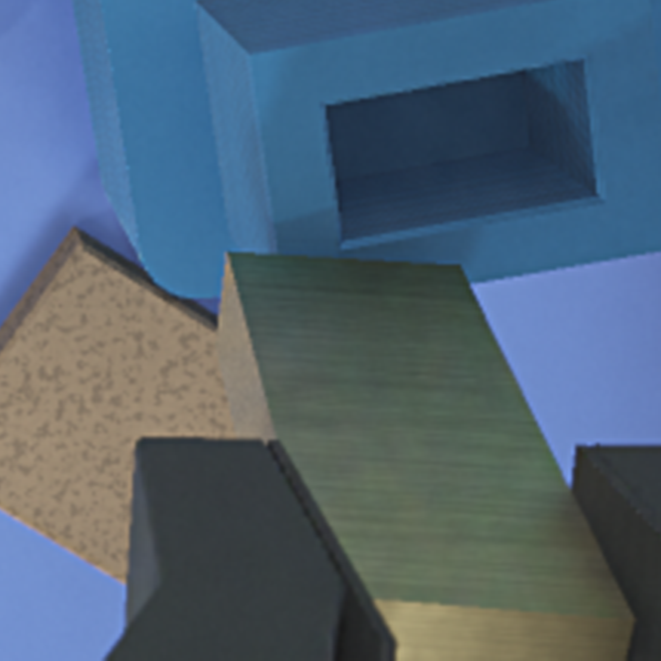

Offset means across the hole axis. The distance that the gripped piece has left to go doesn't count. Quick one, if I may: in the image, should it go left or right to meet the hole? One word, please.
right

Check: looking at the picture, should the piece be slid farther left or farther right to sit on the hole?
Farther right

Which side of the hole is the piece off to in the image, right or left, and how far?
Left, 10.8 mm

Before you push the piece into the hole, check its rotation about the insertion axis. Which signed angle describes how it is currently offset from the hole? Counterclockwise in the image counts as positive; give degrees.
-12°

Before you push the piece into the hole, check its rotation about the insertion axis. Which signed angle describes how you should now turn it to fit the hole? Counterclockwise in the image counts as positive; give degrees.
+12°

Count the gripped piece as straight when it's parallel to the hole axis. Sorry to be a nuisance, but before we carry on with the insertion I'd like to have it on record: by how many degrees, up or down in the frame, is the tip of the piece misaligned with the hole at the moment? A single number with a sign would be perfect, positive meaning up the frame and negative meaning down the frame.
+11°

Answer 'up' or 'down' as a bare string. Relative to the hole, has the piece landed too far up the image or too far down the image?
down

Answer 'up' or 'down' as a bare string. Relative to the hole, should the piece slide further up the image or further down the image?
up

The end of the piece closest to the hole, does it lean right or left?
It leans right.

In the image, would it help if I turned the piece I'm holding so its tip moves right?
No
